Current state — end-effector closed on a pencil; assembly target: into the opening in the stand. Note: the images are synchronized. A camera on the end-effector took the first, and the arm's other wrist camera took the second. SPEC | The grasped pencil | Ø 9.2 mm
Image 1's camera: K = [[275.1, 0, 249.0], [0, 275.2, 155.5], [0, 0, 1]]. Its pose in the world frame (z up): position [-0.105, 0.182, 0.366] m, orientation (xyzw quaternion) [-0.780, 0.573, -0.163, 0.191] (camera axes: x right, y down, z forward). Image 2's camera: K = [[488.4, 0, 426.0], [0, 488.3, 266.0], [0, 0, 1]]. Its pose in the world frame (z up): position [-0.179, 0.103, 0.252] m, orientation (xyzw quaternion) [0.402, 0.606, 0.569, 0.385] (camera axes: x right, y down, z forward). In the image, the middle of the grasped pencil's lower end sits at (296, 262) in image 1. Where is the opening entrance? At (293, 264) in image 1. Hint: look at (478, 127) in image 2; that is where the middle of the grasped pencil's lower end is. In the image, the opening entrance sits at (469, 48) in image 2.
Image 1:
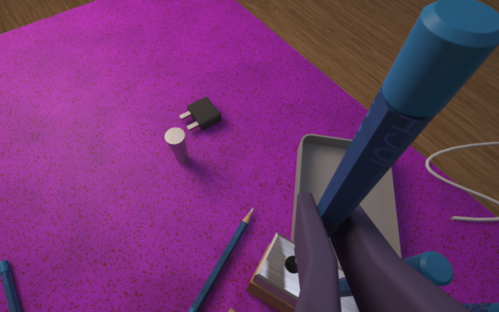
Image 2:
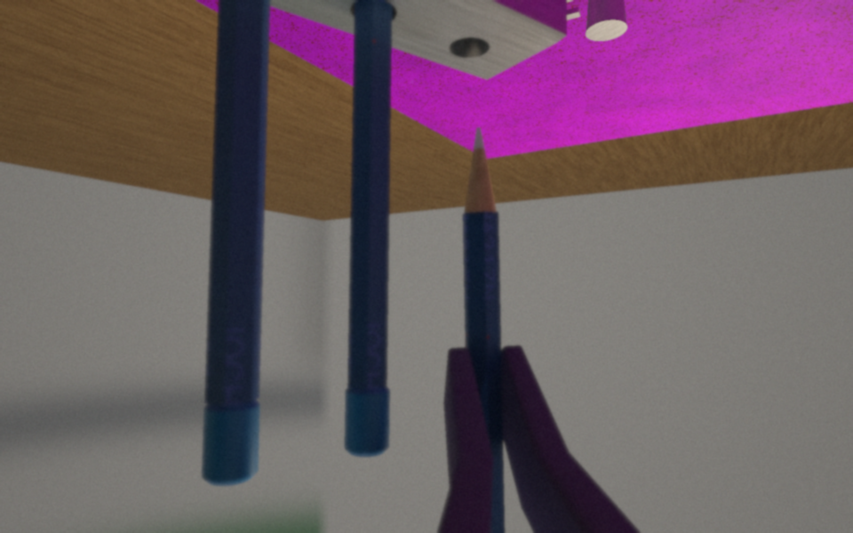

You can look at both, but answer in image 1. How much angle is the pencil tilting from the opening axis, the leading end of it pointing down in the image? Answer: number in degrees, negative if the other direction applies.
+3

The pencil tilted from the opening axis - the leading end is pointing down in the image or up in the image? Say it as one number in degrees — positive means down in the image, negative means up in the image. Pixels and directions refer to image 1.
+3
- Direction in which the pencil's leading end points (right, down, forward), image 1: [0.00, 0.54, 0.84]
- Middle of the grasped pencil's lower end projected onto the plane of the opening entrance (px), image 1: (290, 267)
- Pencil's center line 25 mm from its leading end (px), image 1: (304, 251)
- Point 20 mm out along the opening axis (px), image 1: (299, 259)
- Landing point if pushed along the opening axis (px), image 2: (478, 44)
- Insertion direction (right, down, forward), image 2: [0.01, -1.00, 0.06]
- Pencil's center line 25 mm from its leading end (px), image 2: (480, 230)

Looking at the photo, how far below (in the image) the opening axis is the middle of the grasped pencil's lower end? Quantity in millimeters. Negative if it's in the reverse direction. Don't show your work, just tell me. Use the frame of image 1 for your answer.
+2

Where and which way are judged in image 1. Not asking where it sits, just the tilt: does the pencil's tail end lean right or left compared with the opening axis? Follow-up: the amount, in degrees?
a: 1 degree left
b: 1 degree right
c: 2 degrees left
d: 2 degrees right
c

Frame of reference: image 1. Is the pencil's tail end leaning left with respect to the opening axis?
Yes
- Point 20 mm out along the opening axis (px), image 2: (468, 126)

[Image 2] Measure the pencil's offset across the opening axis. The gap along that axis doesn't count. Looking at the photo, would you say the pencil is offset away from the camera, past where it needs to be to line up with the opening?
No
